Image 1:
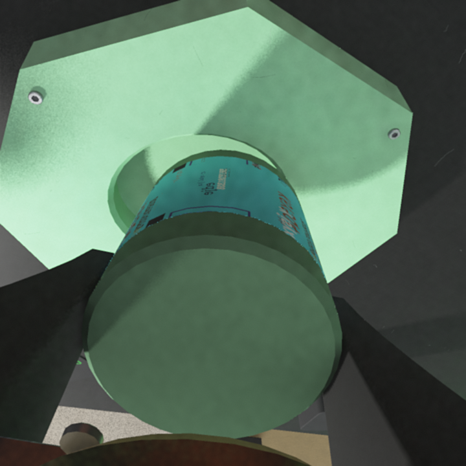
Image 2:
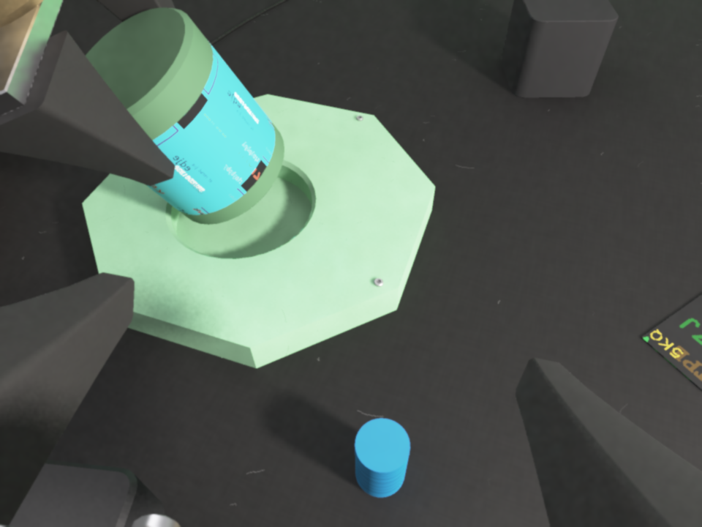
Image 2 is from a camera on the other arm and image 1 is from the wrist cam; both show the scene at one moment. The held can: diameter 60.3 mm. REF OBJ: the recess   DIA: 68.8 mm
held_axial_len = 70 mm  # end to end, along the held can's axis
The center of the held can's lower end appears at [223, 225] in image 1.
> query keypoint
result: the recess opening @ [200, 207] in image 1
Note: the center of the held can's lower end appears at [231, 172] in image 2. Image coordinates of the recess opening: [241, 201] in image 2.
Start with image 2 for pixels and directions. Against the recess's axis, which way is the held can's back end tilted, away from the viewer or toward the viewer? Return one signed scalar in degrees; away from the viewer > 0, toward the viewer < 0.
-3
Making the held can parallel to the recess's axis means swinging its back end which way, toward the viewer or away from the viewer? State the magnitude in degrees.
away, 3°
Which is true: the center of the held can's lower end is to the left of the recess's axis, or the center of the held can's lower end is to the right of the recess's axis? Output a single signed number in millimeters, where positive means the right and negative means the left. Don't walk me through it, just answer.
-1.4
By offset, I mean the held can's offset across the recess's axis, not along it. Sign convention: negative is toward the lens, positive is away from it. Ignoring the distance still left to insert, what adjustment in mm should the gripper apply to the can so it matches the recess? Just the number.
-8.8
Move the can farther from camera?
No
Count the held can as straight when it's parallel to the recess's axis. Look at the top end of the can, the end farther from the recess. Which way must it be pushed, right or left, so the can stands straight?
Right
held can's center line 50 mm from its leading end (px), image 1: [216, 303]
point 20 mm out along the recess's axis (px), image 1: [201, 246]
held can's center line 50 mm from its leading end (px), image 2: [160, 100]
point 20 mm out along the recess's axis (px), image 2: [234, 170]
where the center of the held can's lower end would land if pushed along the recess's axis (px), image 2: [236, 190]
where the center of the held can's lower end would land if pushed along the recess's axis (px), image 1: [221, 203]
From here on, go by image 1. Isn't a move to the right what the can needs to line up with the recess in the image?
No
